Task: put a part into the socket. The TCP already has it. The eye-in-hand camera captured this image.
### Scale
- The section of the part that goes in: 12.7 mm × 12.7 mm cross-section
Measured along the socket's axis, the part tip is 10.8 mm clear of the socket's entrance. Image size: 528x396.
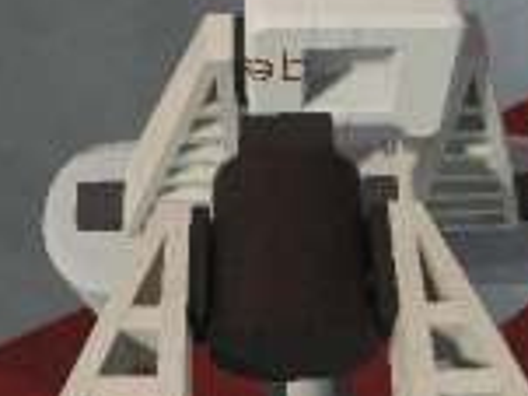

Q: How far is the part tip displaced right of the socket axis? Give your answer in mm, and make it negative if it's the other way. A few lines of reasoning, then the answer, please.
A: Leading end at (285, 140), socket at (349, 81)
Gap along the axis ≈ 10.8 mm
Pushed straight in, it lands at (283, 83)
Its miss has a component of 66.4 px left
Scale that way ≈ 6.65 px/mm
Offset = 66.4 / 6.65 = 10.0 mm
Answer: -10.0
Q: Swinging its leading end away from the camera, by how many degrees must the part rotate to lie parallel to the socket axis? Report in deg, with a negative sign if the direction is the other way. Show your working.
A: If it were straight, the part would be seen about 52° from end-on
It's seen about 52° from end-on
Its tail end leans 52 - 52 = 0°
Answer: 0
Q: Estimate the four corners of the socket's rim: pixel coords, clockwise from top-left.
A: (307, 51), (397, 51), (388, 109), (304, 110)
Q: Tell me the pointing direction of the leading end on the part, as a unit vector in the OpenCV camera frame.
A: [-0.04, -0.81, 0.59]
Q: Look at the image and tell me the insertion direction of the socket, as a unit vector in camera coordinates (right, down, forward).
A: [-0.04, -0.81, 0.59]
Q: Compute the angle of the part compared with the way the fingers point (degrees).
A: 0
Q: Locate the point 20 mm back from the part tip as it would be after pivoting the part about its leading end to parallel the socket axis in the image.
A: (289, 263)
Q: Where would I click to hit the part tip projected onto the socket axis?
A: (355, 138)
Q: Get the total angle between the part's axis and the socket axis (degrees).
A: 0
